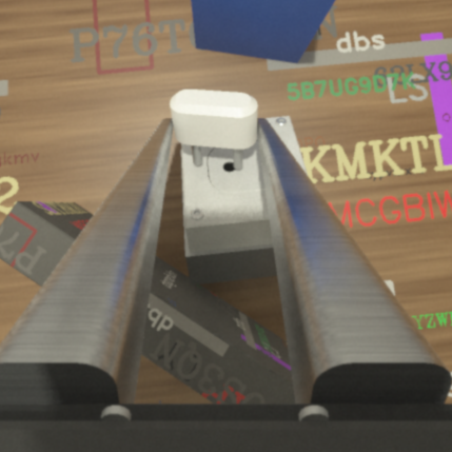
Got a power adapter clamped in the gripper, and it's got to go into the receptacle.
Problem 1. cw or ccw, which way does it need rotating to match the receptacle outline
ccw
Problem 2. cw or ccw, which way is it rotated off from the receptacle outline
cw
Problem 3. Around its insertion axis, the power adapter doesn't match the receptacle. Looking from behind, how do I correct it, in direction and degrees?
Counter-clockwise by 14.9°
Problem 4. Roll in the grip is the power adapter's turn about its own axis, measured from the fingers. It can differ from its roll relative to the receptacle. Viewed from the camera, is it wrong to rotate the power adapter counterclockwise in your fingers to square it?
No
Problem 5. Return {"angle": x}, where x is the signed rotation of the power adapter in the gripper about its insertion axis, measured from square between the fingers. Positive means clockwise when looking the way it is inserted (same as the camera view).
{"angle": 10.0}
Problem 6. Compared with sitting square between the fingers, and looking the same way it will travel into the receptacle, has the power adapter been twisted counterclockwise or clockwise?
clockwise
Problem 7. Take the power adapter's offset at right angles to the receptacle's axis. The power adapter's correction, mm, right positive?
14.8 mm
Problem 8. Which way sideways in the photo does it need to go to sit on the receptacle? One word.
right
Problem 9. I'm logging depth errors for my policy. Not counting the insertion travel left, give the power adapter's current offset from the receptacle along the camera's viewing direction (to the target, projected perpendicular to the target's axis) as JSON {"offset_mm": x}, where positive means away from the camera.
{"offset_mm": -2.3}
